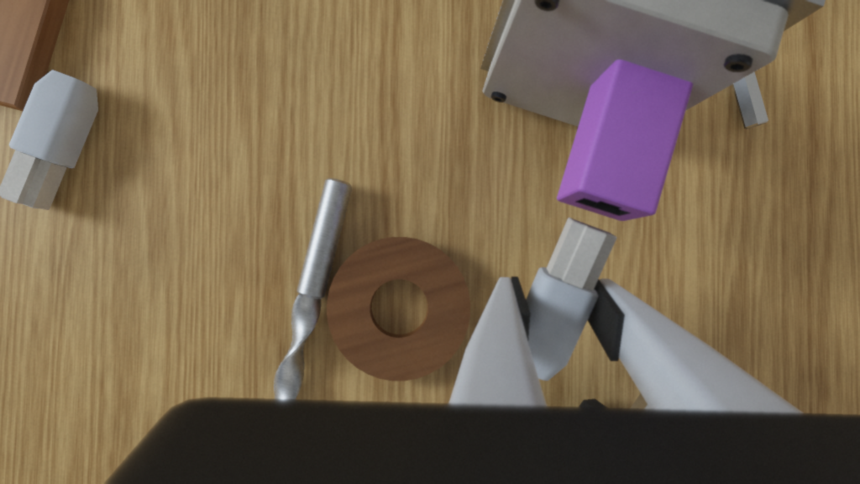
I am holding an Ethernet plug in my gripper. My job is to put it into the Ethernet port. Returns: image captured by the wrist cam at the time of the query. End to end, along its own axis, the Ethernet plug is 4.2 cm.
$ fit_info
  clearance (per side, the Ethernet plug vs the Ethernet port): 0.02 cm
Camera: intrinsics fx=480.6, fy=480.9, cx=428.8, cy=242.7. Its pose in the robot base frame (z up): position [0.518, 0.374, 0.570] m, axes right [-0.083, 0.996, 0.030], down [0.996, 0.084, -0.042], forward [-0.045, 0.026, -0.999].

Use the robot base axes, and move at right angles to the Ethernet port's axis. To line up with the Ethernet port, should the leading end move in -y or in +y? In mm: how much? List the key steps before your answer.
Move right ≈ 0.9 mm, along [0.21, 0.92, 0.32]
Move away from the camera ≈ -3.1 mm, along [0.07, 0.31, -0.95]
y: 0.9 × 0.92 + -3.1 × 0.31 = -0.1 mm
=> -y, 0.1 mm

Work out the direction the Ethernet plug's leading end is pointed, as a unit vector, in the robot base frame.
[-0.93, 0.25, 0.26]

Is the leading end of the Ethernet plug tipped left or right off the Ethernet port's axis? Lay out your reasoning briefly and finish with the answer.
Leading end at (592, 226)
30 mm back along its center line: (546, 330)
If it were straight, that would be at (558, 340)
The difference has a component of 14.9 px left
At about 4.03 px/mm, that's 14.9 / 4.03 = 3.7 mm
Its rear end leans asin(3.7 / 30) = 7° that way, so its leading end points right
=> right

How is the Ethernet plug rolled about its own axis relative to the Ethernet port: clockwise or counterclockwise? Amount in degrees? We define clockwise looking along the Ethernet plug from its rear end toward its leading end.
counterclockwise, 4 degrees

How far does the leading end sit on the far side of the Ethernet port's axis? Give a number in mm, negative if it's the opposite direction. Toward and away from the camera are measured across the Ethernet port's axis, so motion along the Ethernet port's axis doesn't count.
3.1

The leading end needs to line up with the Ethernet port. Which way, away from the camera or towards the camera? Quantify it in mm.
towards, 3.1 mm

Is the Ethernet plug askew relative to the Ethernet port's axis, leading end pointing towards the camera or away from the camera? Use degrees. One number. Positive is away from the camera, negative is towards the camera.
-14

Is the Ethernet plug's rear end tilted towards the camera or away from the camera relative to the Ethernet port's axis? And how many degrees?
away, 14 degrees

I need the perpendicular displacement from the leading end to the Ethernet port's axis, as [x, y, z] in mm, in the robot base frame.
[0.0, -0.1, 3.2]
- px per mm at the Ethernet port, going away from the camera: 0.9
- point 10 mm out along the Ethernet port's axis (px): (590, 245)
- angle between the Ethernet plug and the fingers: 84 degrees
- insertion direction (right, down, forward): [0.30, -0.95, 0.05]
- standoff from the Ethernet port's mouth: 4.8 mm
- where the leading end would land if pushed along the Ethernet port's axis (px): (597, 208)
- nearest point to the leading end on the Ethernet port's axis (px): (596, 225)
